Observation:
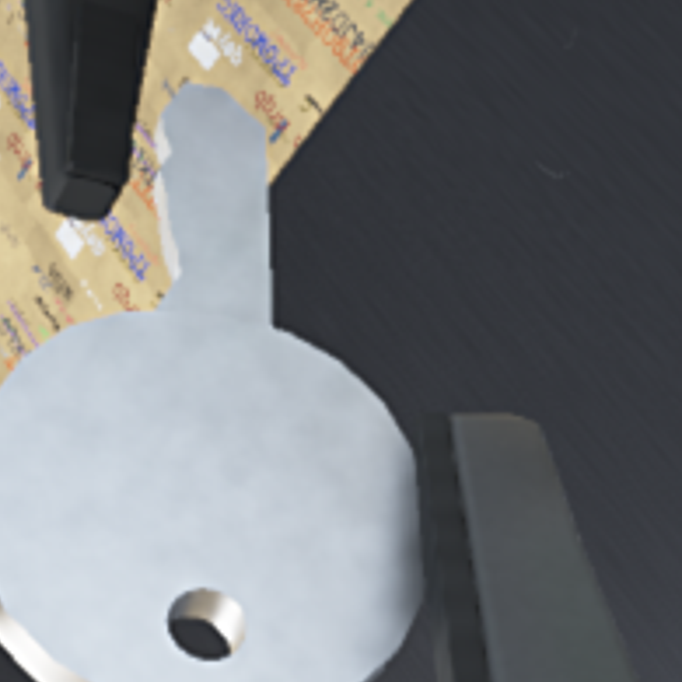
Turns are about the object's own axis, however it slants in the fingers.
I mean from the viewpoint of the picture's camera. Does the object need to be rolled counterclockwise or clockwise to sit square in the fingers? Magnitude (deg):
Counterclockwise, 12°
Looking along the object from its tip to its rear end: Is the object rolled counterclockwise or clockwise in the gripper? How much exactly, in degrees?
Counterclockwise, 12°
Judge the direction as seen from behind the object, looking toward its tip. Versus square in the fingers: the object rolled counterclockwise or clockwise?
Clockwise
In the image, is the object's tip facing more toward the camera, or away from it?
Away
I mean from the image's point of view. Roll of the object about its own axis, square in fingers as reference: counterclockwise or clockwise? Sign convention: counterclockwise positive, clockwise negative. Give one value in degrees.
-12
